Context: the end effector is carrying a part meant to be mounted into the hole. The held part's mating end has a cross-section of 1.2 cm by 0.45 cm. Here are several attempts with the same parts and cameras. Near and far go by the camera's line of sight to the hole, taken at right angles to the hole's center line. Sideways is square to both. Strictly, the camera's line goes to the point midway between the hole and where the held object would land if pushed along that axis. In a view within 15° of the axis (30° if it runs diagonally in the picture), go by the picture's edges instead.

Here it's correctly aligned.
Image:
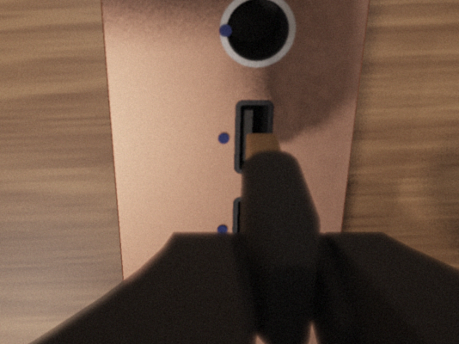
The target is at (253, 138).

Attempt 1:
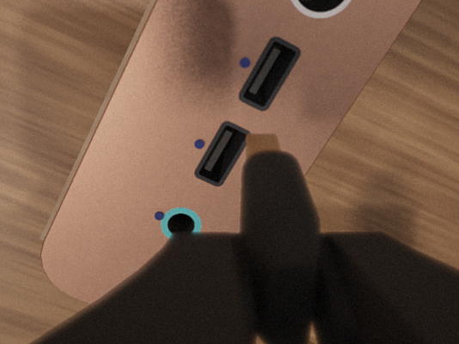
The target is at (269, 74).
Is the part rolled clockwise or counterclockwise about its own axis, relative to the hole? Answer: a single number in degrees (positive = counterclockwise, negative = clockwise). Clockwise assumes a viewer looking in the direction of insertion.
27.4
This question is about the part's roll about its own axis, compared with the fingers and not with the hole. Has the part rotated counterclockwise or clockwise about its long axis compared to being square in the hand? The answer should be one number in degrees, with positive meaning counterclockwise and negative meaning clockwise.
0.0
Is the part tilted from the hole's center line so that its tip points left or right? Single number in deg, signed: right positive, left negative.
0.0
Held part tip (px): (259, 169)
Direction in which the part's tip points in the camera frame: [0.00, -0.40, 0.92]

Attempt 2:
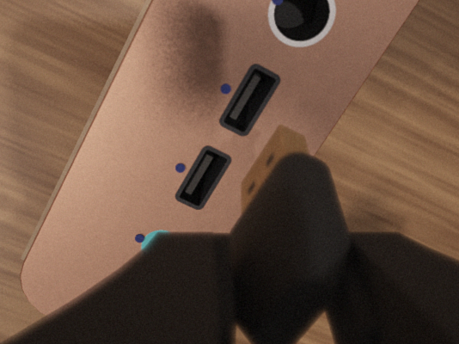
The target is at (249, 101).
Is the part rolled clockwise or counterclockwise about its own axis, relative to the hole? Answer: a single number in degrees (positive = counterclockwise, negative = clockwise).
1.5
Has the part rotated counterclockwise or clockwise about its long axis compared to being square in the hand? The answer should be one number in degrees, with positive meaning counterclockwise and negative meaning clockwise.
-26.9
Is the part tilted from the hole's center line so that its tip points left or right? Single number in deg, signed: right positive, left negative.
5.3
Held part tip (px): (272, 160)
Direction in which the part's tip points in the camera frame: [0.05, -0.48, 0.88]

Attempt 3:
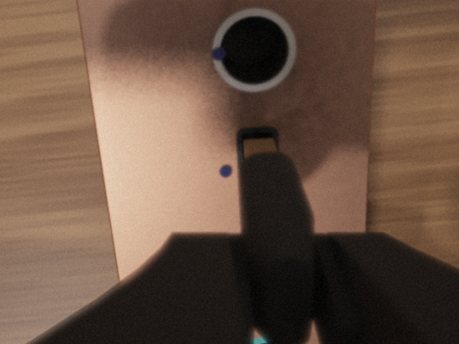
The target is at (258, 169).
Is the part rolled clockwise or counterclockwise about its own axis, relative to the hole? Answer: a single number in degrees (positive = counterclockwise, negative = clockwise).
0.0
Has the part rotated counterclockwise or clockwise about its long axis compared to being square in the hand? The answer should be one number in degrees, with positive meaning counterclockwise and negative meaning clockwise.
3.9
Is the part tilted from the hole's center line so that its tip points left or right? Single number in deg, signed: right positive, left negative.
0.2
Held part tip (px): (259, 174)
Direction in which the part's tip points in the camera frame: [0.01, -0.36, 0.93]

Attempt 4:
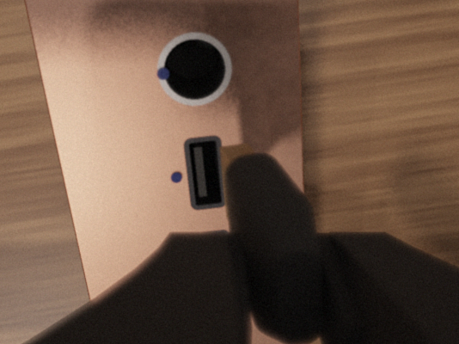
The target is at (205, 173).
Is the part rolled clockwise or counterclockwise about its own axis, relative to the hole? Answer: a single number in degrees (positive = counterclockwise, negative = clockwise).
-0.2
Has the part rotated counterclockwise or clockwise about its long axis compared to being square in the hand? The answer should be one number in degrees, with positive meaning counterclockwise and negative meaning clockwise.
5.6
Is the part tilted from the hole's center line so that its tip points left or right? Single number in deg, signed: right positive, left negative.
-5.0
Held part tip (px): (237, 180)
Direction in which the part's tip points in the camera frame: [-0.14, -0.31, 0.94]

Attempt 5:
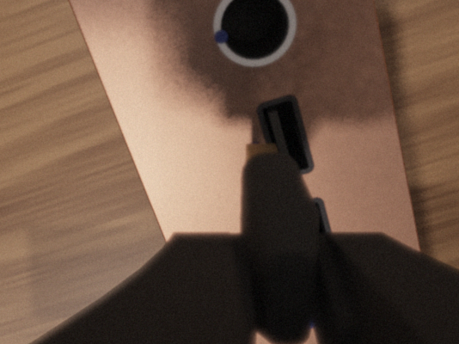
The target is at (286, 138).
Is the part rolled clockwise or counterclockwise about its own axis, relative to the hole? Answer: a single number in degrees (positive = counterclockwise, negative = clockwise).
-17.4
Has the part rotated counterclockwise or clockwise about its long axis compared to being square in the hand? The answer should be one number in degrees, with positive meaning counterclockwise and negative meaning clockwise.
0.0
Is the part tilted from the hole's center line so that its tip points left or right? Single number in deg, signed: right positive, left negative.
-1.1
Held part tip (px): (259, 179)
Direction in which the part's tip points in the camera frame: [0.00, -0.32, 0.95]

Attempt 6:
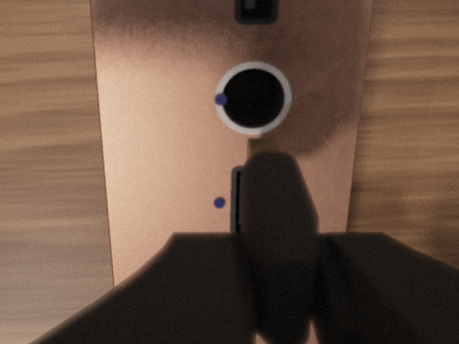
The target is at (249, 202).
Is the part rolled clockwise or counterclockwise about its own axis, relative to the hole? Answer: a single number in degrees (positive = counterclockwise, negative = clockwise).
0.5
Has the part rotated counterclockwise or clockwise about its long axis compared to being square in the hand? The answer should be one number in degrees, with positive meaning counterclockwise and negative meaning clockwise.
0.5
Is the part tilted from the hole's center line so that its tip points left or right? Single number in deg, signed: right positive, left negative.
0.2
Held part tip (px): (260, 173)
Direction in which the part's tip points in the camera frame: [0.01, -0.37, 0.93]

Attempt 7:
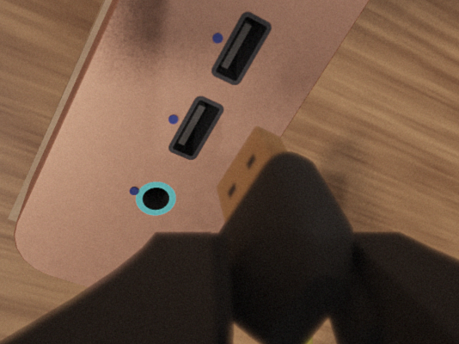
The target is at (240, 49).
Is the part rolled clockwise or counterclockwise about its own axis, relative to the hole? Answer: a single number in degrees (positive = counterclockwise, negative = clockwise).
-1.0
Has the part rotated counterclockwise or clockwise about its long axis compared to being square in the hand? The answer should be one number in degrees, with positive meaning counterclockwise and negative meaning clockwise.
-29.3
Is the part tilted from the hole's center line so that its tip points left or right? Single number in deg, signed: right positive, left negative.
0.0
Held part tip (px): (247, 162)
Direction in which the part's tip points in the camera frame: [-0.11, -0.46, 0.88]
